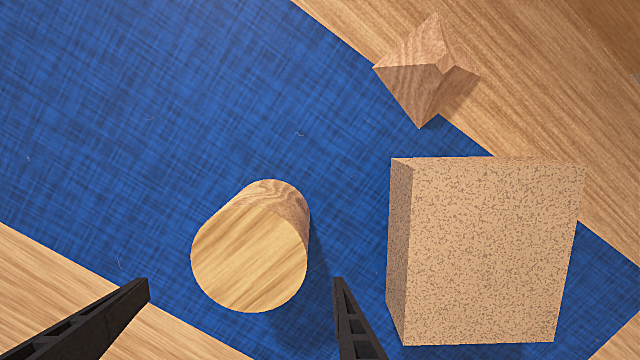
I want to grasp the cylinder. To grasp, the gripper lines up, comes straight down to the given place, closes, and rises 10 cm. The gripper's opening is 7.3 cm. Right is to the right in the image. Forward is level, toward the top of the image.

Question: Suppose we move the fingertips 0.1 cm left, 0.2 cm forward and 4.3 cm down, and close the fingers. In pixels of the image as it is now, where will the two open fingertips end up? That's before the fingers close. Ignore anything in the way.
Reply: (195, 237) and (325, 237)

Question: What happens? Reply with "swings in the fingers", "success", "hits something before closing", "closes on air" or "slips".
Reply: success

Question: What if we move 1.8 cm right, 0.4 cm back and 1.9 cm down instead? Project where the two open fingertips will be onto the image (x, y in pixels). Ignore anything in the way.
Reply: (213, 270) and (367, 270)

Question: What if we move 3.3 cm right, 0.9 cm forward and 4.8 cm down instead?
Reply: (258, 222) and (385, 222)
